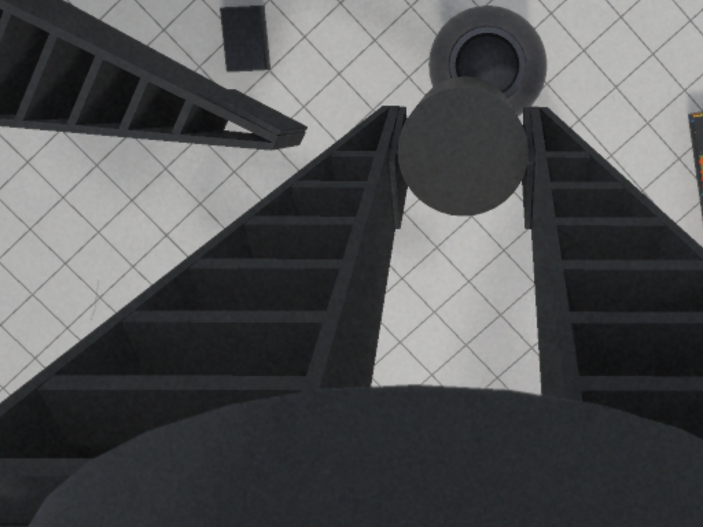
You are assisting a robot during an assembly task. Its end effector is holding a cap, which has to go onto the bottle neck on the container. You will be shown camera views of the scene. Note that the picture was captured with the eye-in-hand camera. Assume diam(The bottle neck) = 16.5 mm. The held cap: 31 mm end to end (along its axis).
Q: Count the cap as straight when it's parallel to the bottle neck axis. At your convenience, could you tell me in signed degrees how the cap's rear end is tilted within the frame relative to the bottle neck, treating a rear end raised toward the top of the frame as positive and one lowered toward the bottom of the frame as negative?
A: -3°

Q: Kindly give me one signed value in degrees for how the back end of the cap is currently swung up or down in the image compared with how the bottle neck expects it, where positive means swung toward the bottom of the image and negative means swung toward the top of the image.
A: +3°

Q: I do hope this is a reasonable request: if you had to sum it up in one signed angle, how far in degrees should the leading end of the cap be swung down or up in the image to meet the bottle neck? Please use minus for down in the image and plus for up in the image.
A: -3°

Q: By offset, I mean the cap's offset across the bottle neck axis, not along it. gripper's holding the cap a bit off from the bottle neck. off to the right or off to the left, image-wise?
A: to the left

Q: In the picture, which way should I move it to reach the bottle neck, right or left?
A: right

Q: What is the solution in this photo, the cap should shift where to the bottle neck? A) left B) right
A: B

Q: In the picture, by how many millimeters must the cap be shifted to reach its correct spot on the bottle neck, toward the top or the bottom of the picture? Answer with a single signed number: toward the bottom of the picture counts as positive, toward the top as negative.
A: -12.9 mm

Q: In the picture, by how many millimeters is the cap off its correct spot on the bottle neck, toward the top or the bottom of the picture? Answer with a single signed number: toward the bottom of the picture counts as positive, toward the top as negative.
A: +12.9 mm

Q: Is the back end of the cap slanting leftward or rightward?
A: It slants rightward.

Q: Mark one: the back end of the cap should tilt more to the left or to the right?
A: left

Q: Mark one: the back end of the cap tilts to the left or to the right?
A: right
